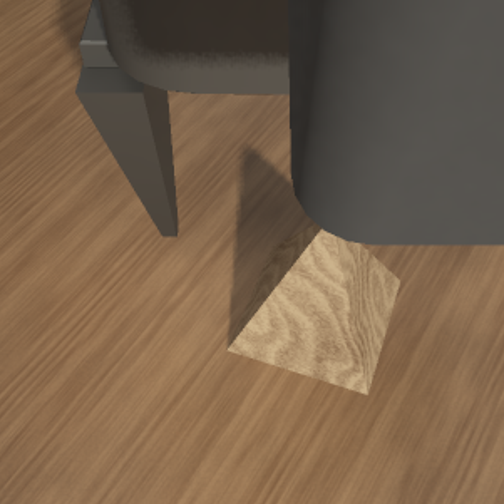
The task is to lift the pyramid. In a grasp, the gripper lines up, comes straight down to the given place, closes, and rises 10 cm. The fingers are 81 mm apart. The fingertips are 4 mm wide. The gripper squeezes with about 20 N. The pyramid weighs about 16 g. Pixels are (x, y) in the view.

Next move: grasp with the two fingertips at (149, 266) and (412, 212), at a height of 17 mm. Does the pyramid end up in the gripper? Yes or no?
No
